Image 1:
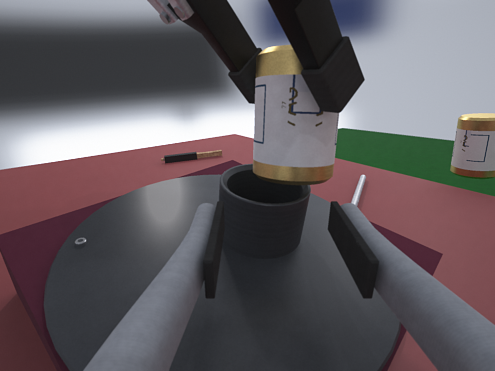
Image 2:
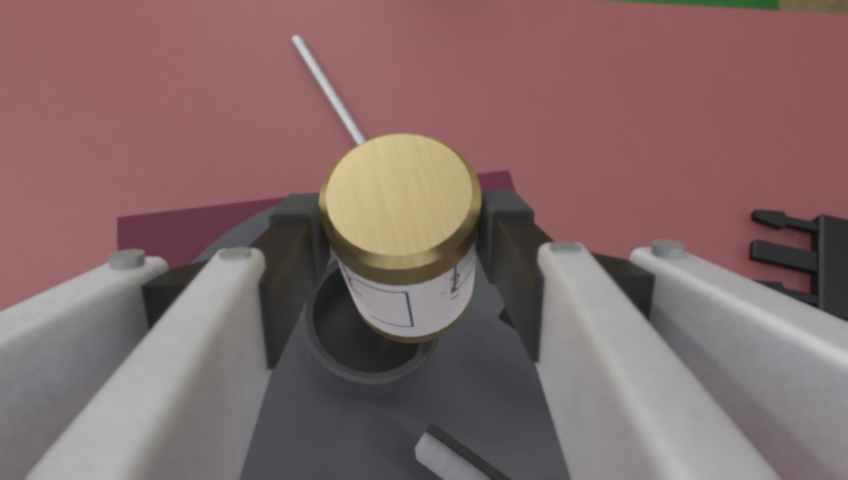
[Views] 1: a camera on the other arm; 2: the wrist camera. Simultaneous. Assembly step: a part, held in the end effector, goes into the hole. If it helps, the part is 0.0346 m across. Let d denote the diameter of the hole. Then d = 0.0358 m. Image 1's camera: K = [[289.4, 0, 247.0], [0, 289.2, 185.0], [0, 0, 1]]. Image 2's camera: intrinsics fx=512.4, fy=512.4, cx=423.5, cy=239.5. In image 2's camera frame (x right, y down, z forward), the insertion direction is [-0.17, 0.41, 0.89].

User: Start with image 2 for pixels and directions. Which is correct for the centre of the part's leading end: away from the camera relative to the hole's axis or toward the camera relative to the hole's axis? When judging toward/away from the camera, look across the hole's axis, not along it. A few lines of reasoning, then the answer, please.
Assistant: Image 2: leading end at [413, 288], hole at [374, 310]
Image 1: leading end at [291, 176], hole at [265, 181]
Let g be the gap along the axis, d the offset away from image 2's camera, and s the offset to the right in image 2
s ≈ 8.5 mm
In image 2 it looks 9.5 mm out along the axis: 0.3 g + 0.95 d - 0.09 s = 9.5
In image 1 it looks 3.6 mm out along the axis: 0.9 g + 0.16 d - 0.41 s = 3.6
Solving: g = 6.3 mm, d = 8.8 mm
Answer: away
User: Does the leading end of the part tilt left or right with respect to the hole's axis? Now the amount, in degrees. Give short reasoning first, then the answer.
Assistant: Leading end at [413, 288]
50 mm back along its center line: [399, 191]
If it were straight, that would be at [451, 209]
The difference has a component of 55.0 px left
At about 4.79 px/mm, that's 55.0 / 4.79 = 11.5 mm
Its tail end leans asin(11.5 / 50) = 13° that way, so its leading end points right
Answer: right, 13°
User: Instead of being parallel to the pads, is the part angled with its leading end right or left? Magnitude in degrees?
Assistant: right, 4°
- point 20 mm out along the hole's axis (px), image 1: [270, 140]
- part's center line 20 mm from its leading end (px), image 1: [294, 130]
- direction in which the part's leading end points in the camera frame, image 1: [-0.03, 0.97, 0.25]
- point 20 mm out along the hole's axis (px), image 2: [380, 288]
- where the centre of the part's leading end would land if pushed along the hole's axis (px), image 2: [410, 295]
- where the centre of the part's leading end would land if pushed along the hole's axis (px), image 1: [289, 189]
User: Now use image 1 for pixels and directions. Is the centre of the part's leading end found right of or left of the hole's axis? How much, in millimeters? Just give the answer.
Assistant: right, 11.5 mm
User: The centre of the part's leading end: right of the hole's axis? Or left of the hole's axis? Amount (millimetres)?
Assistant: right, 11.5 mm
